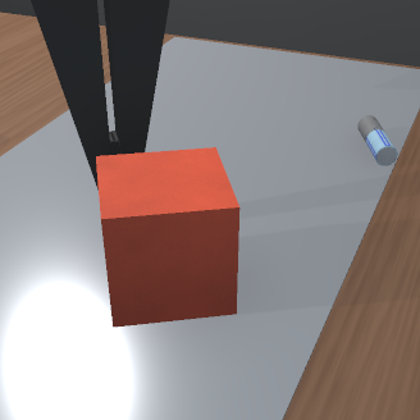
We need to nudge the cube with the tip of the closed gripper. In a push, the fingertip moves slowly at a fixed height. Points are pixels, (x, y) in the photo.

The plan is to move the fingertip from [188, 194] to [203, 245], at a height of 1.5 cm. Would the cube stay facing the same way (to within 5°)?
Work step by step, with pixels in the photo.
In the photo, it goes mostly down.
The center of mass is at [165, 234]. Projected to the push's height, it's at [167, 260].
The push's line passes right of the center of mass.
Pushing down, right of the center of mass, turns it clockwise.
Answer: No.
